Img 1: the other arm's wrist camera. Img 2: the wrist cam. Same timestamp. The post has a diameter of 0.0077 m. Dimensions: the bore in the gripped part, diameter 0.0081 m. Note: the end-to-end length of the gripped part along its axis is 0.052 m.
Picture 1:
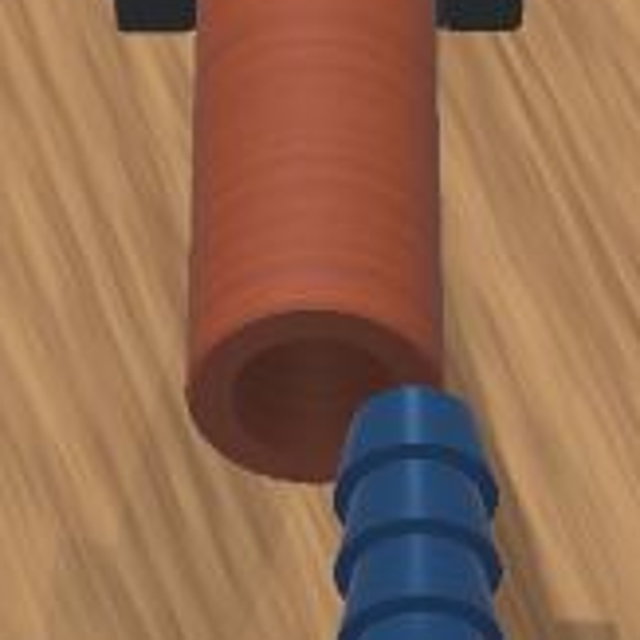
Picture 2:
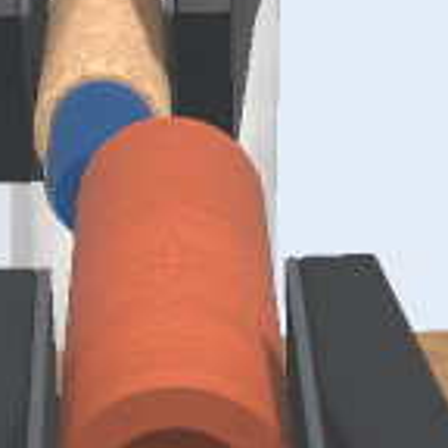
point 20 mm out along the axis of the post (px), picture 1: (405, 129)
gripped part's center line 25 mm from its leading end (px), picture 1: (316, 40)
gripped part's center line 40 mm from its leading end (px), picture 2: (174, 423)
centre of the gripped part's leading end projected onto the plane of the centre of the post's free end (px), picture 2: (170, 199)
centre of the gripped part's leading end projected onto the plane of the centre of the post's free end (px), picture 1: (315, 434)
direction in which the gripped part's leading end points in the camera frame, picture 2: [-0.02, -0.39, 0.92]
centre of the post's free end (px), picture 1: (413, 430)
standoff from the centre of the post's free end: 2.2 mm
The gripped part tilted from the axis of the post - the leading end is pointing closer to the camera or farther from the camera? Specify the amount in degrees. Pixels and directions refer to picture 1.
closer, 1°
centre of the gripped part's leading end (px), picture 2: (170, 208)
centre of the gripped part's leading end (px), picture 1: (315, 399)
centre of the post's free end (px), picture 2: (100, 198)
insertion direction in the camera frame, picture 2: [-0.03, -0.37, 0.93]
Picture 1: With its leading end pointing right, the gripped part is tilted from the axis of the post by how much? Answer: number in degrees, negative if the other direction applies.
0
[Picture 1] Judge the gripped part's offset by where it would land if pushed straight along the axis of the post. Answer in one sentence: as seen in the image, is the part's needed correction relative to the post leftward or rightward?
Its needed correction is rightward.
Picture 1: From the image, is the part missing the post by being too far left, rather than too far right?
Yes
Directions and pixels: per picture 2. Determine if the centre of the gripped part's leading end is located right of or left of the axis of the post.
right
